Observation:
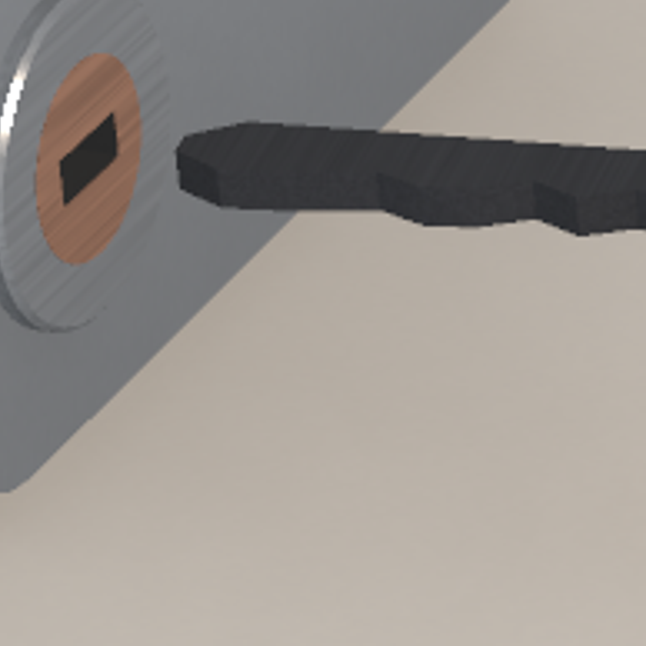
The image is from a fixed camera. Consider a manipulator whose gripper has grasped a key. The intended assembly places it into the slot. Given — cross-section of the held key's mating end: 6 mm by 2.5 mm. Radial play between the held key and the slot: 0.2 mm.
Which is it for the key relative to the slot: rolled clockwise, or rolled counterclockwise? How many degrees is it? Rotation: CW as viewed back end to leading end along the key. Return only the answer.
0 degrees

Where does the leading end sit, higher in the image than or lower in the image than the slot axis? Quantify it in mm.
0.7 mm higher

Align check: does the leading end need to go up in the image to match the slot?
No

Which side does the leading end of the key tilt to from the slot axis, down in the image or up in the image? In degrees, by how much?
5 degrees down

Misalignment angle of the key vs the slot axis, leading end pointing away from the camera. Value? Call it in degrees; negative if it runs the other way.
-8
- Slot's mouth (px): [88, 158]
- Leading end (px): [182, 162]
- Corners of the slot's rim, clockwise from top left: [57, 161], [113, 110], [118, 155], [63, 207]
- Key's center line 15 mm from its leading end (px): [440, 181]
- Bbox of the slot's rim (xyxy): [57, 110, 118, 207]
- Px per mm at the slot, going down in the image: 17.8
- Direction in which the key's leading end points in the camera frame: [-0.98, -0.08, 0.20]
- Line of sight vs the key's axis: 71 degrees
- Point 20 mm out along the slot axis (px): [407, 212]

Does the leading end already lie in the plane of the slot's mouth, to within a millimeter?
No
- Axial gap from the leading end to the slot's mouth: 6.3 mm
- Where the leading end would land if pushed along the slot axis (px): [83, 145]
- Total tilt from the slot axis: 10 degrees
